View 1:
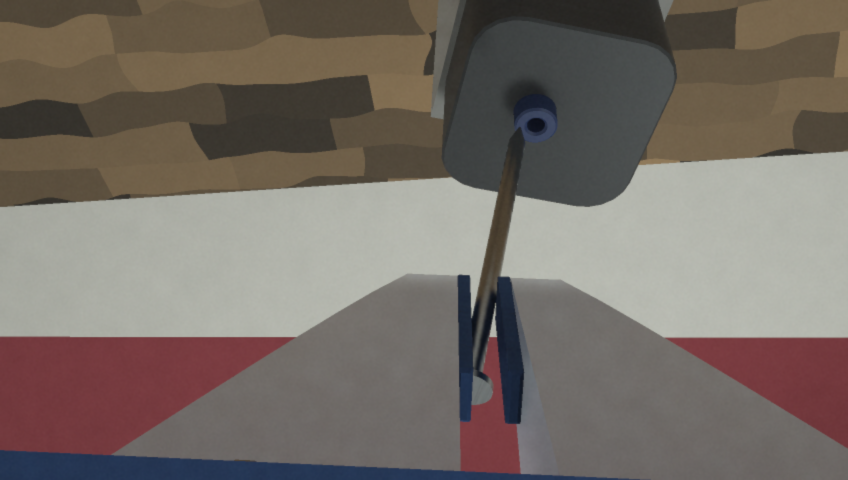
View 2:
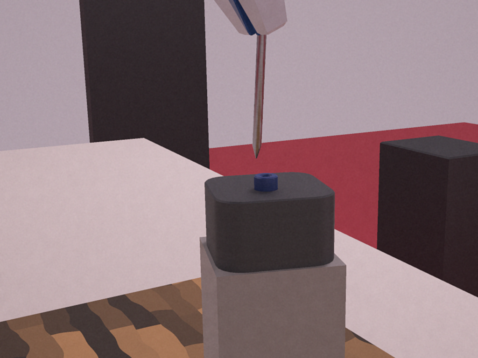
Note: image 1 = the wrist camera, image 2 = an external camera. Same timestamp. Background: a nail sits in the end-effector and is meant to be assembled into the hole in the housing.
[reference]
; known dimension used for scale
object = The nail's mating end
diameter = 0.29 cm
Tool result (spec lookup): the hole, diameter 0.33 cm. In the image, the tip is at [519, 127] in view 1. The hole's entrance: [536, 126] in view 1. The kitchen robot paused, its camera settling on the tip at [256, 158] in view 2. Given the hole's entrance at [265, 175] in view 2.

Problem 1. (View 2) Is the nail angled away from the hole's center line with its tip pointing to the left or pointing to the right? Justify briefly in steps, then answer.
Tip at [256, 158]
30 mm back along its center line: [260, 65]
If it were straight, that would be at [254, 64]
The difference has a component of 5.5 px to the right
At about 3.23 px/mm, that's 5.5 / 3.23 = 1.7 mm
Its tail end leans asin(1.7 / 30) = 3° that way, so its tip points to the left
Answer: left

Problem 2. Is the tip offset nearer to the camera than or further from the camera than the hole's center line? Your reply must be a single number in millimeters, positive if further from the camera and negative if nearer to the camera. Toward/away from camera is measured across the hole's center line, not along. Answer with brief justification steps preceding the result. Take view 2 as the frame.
View 2: tip at [256, 158], hole at [265, 175]
View 1: tip at [519, 127], hole at [536, 126]
Let g be the gap along the axis, d the offset away from view 2's camera, and s the offset to the right in view 2
s ≈ -3.0 mm
In view 2 it looks 5.6 mm out along the axis: 0.98 g + 0.22 d = 5.6
In view 1 it looks -2.8 mm across the axis (right is positive): 0.85 d - 0.53 s = -2.8
Solving: g = 6.9 mm, d = -5.2 mm
Answer: -5.2

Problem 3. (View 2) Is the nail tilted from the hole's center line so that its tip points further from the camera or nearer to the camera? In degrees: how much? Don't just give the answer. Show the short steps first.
If it were straight, the nail would be seen about 79° from end-on
It's seen about 71° from end-on
Its tail end leans 79 - 71 = 8° nearer to the camera, so its tip points further from the camera
Answer: further, 8°
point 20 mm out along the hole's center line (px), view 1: [541, 198]
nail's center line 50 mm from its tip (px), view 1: [476, 345]
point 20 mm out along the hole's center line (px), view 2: [265, 115]
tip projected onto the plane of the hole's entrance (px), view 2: [256, 178]
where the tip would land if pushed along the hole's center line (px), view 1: [518, 104]
